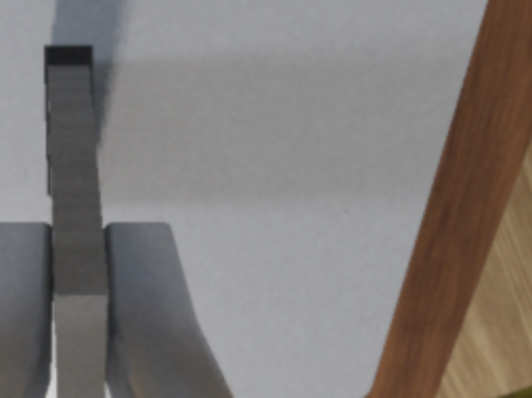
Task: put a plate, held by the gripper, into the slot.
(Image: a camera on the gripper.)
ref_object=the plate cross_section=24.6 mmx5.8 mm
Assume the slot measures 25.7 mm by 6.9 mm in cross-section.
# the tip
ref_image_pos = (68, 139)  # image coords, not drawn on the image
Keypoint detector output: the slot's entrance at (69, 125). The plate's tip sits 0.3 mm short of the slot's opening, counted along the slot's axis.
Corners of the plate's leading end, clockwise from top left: (47, 65), (89, 64), (87, 206), (50, 206)
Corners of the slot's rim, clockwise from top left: (43, 45), (93, 45), (91, 196), (47, 196)
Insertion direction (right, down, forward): [-0.01, -0.72, 0.70]
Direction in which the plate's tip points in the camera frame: [-0.05, -0.72, 0.70]
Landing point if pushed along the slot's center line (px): (68, 138)
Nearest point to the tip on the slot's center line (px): (69, 126)

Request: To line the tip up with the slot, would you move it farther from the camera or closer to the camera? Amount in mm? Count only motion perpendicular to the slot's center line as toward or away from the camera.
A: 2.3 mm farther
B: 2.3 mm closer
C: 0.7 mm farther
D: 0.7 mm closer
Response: B

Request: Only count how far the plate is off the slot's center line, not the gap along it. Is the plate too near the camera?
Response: No

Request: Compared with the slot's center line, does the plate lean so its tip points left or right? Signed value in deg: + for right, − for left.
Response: -2

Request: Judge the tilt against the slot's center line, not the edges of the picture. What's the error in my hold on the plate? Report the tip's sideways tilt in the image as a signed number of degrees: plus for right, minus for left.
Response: -2°
